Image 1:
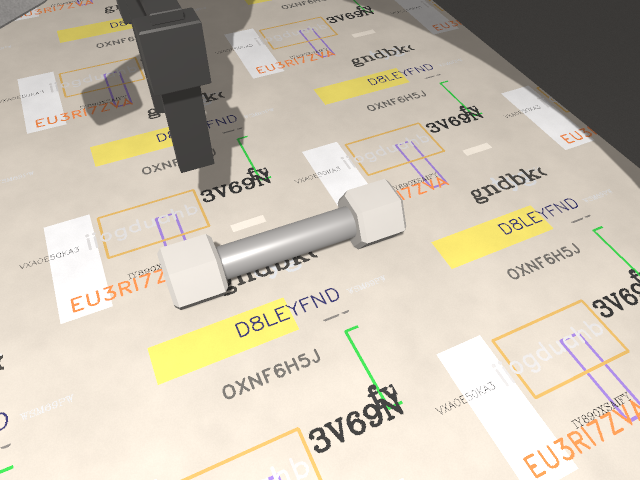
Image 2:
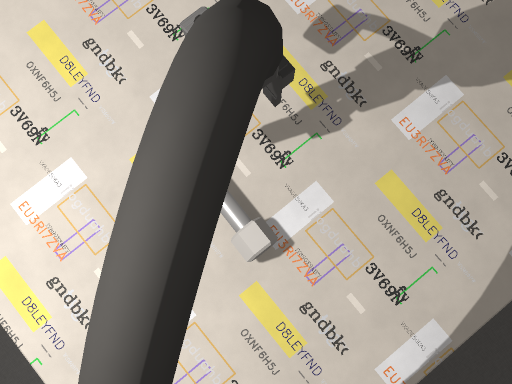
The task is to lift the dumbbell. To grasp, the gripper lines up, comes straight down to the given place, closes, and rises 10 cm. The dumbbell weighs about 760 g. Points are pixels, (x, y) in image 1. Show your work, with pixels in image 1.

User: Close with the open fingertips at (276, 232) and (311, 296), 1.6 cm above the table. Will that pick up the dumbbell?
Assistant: Way in: clear.
The fingers overlap it by 1.6 cm from their tips.
Width at the pads: 2.3 cm
Once gripped, the pads press on it head-on.
Weight: about 760 g
Center of mass: (286, 242), 0.2 cm horizontally from the middle of where it's gripped
The pads can hold that.
Answer: Yes.
